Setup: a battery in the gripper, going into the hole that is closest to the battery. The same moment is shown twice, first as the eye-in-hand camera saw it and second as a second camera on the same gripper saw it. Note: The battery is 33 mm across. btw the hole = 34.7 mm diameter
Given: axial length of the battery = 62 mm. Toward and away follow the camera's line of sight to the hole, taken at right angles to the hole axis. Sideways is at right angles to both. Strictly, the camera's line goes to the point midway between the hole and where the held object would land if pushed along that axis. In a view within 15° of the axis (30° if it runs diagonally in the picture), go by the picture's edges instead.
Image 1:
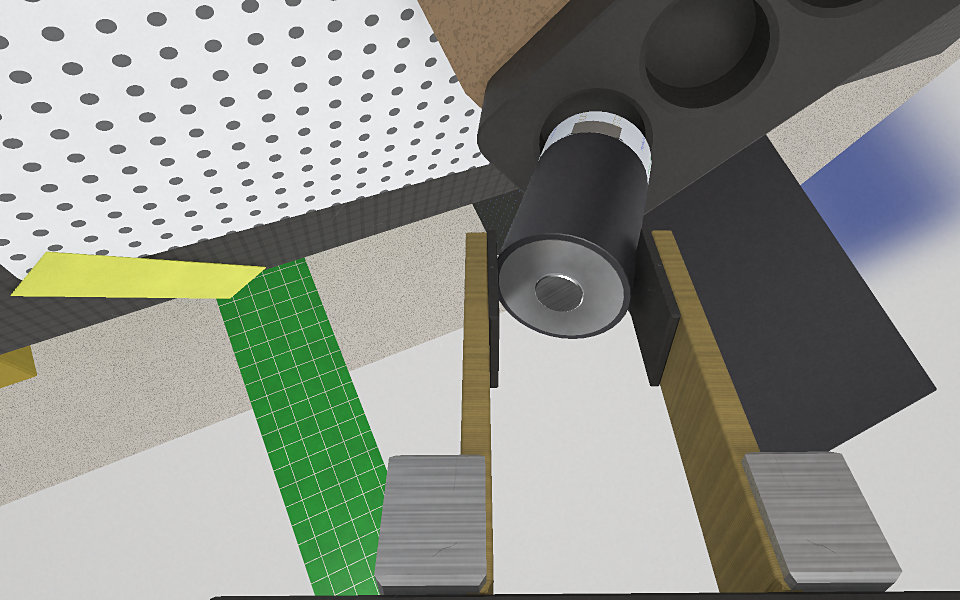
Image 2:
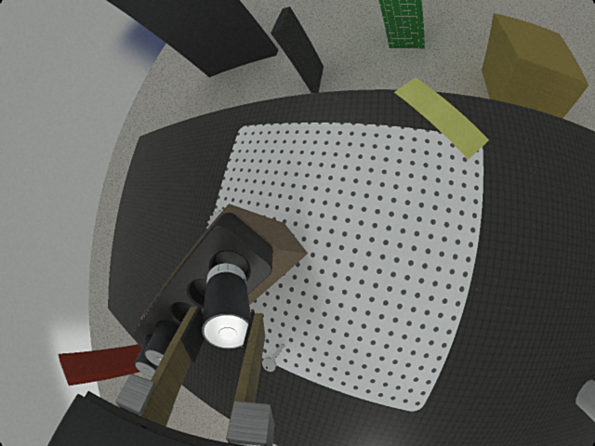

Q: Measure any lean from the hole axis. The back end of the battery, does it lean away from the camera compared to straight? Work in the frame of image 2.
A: No
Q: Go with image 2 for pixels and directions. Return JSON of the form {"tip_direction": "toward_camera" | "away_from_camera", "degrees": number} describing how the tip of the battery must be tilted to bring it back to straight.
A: {"tip_direction": "toward_camera", "degrees": 5}
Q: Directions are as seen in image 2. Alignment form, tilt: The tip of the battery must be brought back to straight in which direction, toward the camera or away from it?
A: The tip must be brought back 5° toward the camera.
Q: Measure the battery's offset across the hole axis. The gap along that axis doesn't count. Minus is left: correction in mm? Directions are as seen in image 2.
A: -0.7 mm
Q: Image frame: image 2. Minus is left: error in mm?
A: 0.7 mm
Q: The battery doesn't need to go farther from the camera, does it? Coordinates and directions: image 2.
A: No, it doesn't.
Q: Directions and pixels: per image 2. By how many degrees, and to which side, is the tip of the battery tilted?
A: 10° to the left
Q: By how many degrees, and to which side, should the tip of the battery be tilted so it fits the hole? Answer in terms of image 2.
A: 10° to the right
